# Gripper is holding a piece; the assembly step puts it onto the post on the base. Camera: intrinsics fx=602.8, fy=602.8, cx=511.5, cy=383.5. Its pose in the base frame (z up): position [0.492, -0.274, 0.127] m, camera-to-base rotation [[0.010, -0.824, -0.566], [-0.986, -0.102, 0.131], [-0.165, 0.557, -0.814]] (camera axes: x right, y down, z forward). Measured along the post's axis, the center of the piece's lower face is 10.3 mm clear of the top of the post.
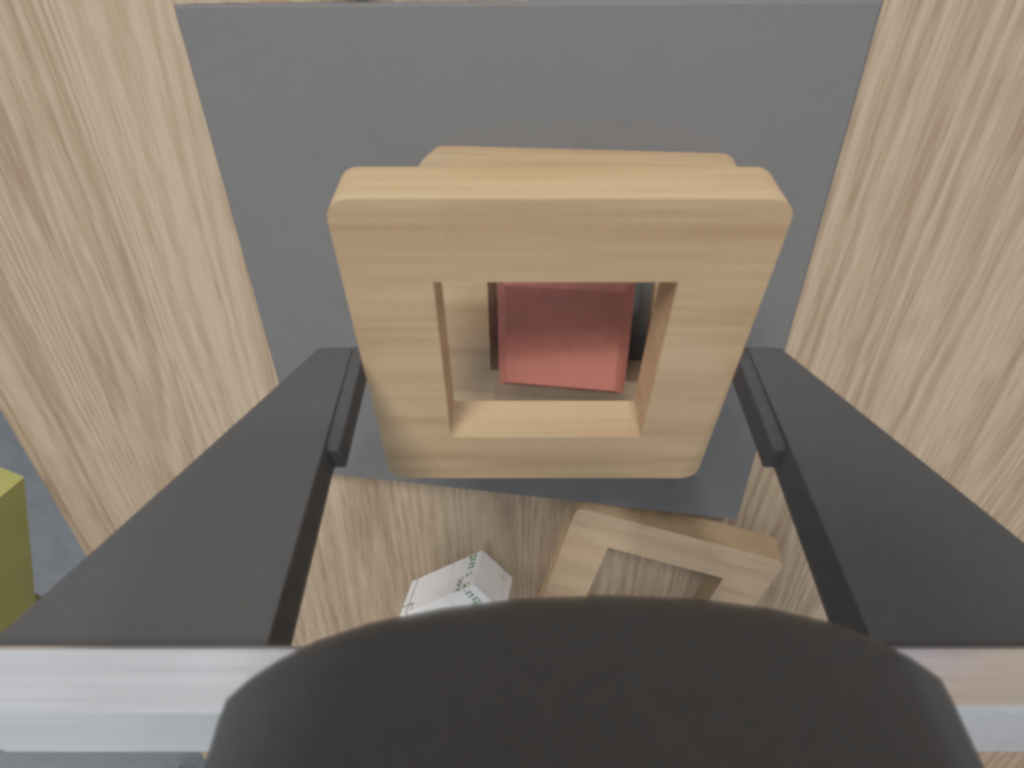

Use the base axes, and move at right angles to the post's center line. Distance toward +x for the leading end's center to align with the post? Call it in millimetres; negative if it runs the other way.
-7
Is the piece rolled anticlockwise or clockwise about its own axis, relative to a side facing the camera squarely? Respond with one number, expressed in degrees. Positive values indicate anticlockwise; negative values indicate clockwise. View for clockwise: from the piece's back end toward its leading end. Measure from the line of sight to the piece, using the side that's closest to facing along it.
-5
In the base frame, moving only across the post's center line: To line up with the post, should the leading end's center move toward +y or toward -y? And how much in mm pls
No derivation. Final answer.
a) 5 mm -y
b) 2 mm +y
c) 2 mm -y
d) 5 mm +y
c
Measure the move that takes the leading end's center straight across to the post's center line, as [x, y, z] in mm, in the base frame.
[-7.2, -1.7, 0.0]
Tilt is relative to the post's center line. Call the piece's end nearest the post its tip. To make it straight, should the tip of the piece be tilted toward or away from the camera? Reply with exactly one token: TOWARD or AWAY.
AWAY
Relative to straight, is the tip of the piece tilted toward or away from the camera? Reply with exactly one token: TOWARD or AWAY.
TOWARD
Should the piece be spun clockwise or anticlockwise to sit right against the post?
anticlockwise
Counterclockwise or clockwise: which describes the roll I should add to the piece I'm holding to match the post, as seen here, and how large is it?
Counterclockwise, 2°.
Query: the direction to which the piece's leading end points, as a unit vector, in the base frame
[0.20, 0.16, -0.97]
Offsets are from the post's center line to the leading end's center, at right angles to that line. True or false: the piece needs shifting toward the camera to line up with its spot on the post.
False
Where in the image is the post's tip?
(561, 340)
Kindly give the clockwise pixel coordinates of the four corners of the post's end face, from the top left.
(505, 285), (623, 292), (613, 390), (507, 381)
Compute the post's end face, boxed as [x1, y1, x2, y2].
[505, 285, 623, 390]
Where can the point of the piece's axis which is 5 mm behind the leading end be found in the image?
(549, 353)
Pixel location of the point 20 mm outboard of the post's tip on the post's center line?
(549, 402)
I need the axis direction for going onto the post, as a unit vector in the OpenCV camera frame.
[0.17, -0.56, 0.81]
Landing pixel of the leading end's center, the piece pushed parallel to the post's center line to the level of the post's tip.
(554, 304)
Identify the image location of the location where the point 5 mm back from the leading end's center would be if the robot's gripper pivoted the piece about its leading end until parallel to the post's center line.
(544, 347)
